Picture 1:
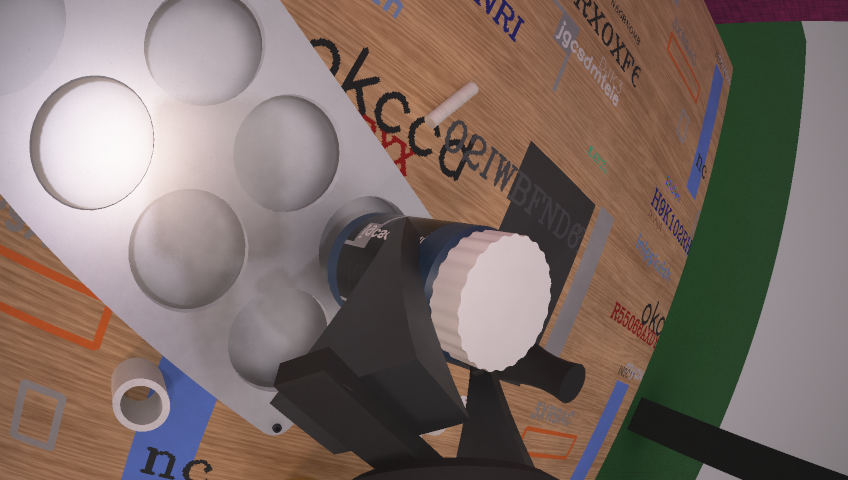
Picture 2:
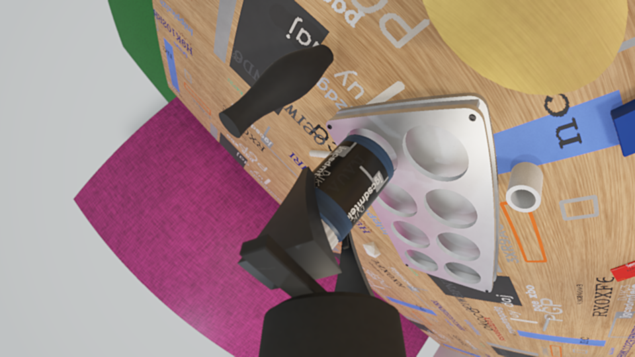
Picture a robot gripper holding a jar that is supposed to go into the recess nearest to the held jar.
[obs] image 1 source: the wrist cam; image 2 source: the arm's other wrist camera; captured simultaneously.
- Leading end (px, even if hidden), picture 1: (372, 265)
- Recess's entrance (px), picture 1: (367, 249)
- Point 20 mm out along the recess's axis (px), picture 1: (392, 258)
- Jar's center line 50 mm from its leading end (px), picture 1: (451, 288)
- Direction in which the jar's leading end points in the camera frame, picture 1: [-0.63, -0.11, 0.77]
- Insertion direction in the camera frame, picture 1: [-0.58, -0.17, 0.79]
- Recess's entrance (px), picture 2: (370, 152)
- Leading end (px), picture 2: (369, 157)
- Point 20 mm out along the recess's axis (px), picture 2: (357, 170)
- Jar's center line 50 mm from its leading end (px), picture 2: (326, 205)
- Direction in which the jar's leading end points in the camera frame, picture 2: [0.65, -0.68, 0.34]
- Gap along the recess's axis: 0.0080 m
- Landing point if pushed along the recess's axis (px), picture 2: (374, 150)
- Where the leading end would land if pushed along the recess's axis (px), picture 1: (363, 261)
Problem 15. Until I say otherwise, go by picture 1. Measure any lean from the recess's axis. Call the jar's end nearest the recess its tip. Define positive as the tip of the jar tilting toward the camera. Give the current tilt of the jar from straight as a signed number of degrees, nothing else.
1.6
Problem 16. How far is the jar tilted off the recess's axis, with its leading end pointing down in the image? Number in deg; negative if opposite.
3.8
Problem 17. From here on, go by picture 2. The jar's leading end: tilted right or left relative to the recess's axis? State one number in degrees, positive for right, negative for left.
2.4
